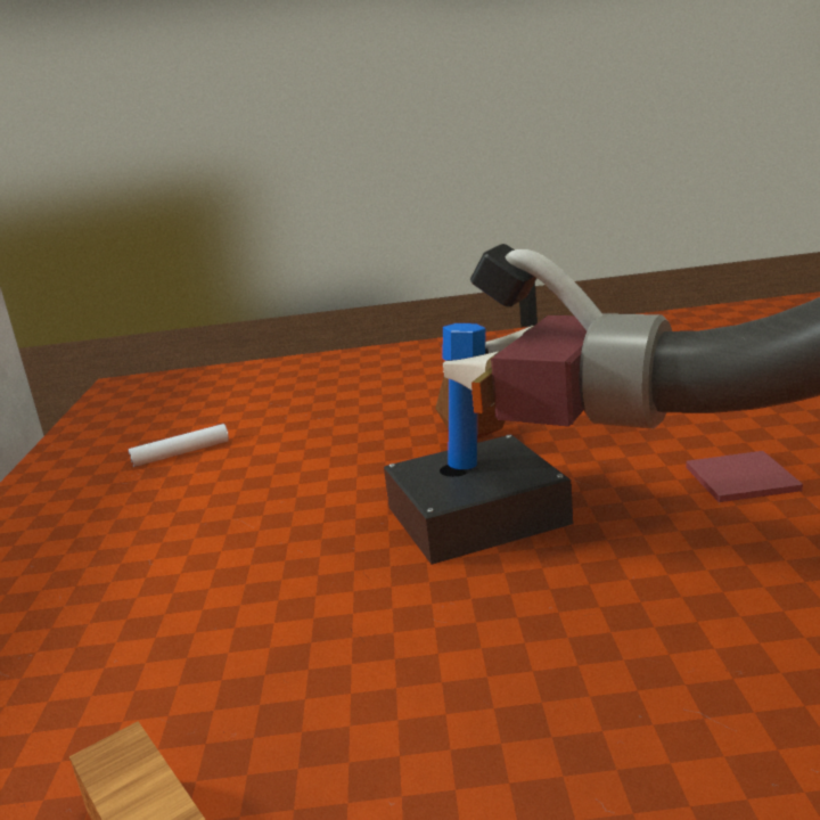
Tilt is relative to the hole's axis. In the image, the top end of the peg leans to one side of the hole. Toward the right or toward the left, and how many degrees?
Toward the right, 6°
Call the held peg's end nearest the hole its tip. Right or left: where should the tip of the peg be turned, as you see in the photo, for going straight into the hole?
right
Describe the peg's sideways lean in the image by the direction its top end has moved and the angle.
Right, 6°
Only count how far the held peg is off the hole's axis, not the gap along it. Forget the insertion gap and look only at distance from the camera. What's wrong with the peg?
Too far from the camera.
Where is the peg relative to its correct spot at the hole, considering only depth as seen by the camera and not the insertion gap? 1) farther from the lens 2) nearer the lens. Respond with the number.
1
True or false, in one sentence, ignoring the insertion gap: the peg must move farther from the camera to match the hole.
False, it must not move farther from the camera.
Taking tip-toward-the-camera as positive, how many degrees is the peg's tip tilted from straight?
3 degrees
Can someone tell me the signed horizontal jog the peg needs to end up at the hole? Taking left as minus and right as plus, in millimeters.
-5.6 mm
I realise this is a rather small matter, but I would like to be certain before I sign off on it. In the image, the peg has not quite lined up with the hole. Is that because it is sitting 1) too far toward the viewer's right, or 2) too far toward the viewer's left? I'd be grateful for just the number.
1
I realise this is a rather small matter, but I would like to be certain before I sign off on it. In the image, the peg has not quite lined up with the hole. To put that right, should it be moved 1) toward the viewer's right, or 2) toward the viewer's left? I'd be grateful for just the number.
2
